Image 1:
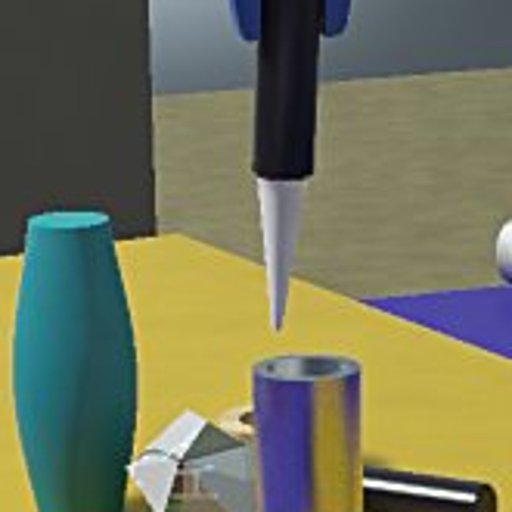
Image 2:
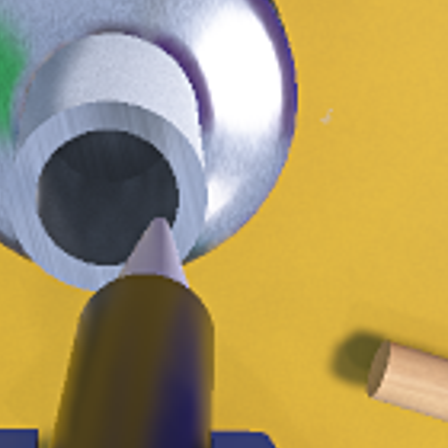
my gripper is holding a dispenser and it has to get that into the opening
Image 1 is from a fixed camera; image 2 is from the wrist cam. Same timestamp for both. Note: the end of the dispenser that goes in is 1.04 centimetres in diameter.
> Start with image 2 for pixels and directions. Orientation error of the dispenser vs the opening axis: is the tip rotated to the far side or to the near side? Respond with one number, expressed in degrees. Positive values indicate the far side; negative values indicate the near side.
1
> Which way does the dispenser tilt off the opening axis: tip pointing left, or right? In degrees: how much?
3° right
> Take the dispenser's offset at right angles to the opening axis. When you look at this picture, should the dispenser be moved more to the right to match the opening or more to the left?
left
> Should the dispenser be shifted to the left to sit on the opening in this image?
Yes
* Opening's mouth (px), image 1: (306, 367)
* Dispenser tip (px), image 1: (277, 329)
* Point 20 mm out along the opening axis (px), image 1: (304, 273)
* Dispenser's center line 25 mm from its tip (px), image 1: (281, 210)
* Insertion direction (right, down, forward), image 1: [0.04, 0.96, 0.29]
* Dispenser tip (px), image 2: (159, 226)
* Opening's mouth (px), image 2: (107, 198)
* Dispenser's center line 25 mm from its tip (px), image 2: (149, 307)
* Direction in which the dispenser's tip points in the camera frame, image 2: [0.08, -0.37, 0.92]
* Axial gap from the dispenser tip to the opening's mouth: 8 mm
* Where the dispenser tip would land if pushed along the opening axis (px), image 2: (158, 202)
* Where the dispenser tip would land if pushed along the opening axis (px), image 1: (278, 368)
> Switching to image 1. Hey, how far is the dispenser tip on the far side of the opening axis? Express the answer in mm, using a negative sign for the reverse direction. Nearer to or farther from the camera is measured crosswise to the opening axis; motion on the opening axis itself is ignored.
-1
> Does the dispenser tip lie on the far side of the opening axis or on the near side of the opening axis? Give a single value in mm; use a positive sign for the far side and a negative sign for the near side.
-1
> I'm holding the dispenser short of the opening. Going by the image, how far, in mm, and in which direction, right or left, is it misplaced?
6 mm, left
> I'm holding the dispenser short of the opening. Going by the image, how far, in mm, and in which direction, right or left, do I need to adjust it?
6 mm, right
